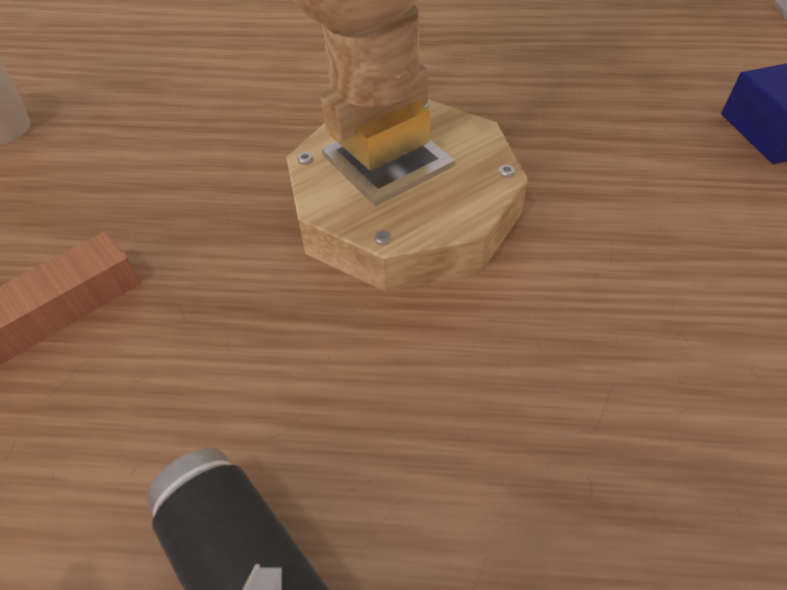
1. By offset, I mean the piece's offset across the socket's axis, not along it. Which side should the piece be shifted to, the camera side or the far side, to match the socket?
The camera side, 3.8 mm.

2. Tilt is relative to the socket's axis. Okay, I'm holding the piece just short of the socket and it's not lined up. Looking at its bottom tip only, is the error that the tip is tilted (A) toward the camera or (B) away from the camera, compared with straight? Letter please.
A

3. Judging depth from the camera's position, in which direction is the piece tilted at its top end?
Away from the camera's position

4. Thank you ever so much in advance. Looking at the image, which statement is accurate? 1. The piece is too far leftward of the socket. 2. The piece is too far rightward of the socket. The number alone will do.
1

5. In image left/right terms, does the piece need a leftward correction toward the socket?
No
